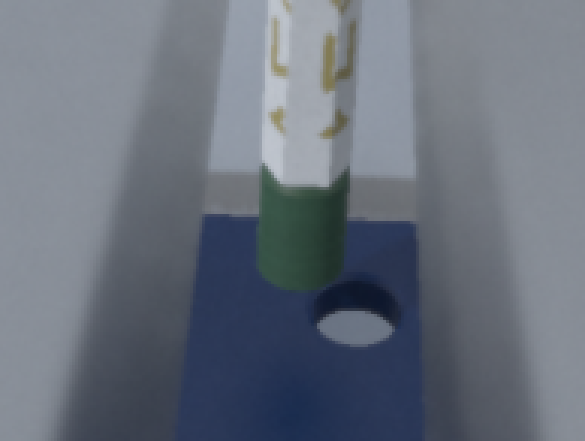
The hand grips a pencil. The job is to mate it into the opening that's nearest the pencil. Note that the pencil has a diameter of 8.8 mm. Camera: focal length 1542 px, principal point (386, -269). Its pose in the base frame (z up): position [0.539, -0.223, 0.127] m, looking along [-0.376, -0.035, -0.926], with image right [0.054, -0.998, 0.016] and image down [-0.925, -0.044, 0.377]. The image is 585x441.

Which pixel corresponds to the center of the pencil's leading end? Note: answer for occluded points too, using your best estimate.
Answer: (300, 268)
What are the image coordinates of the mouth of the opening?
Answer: (356, 307)
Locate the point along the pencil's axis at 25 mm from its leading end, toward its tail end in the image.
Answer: (312, 56)
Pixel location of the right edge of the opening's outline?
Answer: (401, 309)
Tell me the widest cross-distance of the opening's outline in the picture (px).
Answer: 89 px
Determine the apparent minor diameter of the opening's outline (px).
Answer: 64 px
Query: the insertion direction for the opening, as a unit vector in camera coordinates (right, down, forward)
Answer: [-0.05, 0.93, 0.38]
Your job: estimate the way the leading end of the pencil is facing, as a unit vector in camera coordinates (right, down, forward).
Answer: [-0.07, 0.93, 0.36]
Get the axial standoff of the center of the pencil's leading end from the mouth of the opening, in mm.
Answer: 8.1 mm
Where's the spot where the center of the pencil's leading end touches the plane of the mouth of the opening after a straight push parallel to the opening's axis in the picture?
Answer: (297, 331)
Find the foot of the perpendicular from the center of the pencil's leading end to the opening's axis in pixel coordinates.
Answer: (360, 245)
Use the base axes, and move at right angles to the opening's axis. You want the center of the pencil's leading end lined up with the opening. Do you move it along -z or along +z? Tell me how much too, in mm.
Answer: -z, 3.7 mm
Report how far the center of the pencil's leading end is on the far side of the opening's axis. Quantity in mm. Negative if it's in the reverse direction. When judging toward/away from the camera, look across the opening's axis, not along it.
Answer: -3.8
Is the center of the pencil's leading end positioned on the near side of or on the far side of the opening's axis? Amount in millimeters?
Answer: near side, 3.8 mm
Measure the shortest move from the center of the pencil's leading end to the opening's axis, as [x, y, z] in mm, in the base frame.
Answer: [0.0, -6.1, -3.7]
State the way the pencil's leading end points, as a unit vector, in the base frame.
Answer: [-1.00, 0.01, 0.01]
